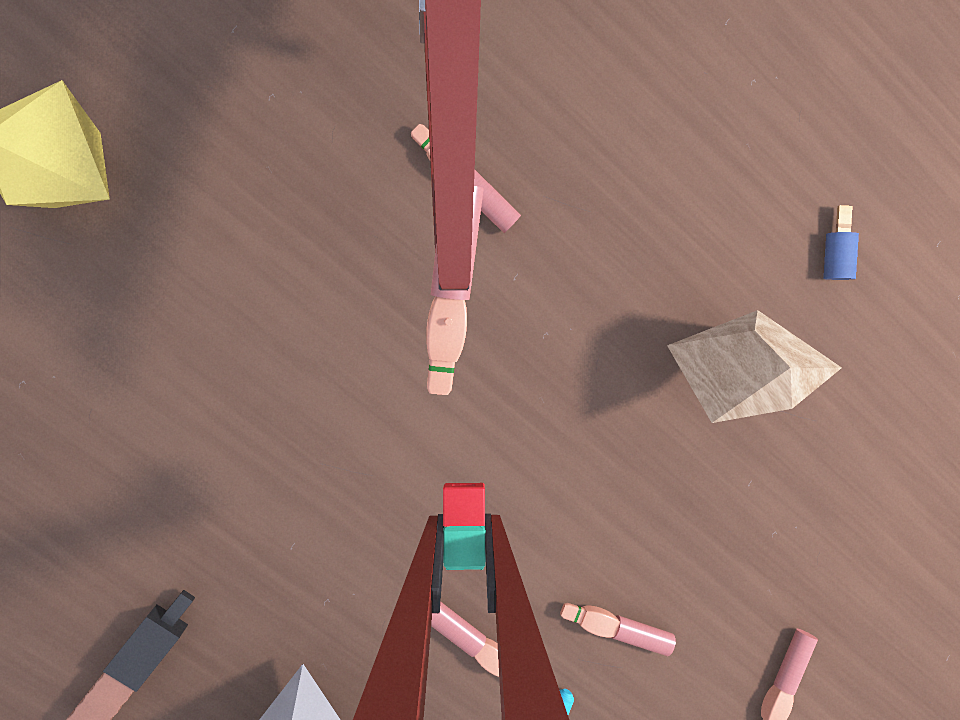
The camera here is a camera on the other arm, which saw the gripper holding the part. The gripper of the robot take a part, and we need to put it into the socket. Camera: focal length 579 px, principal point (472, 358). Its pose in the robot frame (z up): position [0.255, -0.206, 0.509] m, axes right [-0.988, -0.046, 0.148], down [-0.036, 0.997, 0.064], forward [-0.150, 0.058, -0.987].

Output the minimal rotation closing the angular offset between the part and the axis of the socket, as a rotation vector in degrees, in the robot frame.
[15, 0, 6]

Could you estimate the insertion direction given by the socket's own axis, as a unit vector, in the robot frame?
[-0.04, 0.99, 0.10]

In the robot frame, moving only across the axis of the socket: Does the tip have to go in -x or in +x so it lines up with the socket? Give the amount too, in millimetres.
-x, 8 mm

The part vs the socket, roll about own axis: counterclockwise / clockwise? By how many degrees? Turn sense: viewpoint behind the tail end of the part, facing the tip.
counterclockwise, 7°

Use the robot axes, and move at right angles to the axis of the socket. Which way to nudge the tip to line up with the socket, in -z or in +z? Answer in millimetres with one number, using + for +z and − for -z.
-9

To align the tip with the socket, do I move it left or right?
right

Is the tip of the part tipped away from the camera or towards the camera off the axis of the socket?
away

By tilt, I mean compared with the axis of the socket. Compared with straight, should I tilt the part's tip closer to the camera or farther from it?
Closer to the camera.

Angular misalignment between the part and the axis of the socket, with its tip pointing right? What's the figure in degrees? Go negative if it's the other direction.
-7

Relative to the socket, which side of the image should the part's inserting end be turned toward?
Right

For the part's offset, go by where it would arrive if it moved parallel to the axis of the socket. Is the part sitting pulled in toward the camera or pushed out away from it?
Pulled in toward the camera, 10 mm.

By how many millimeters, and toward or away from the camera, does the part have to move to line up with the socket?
10 mm away from the camera.
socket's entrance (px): (463, 485)
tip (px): (438, 393)
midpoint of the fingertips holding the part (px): (452, 294)
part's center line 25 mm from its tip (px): (449, 305)
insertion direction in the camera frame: [0.01, 1.00, -0.03]
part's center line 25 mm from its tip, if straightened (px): (437, 304)
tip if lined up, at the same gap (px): (463, 392)
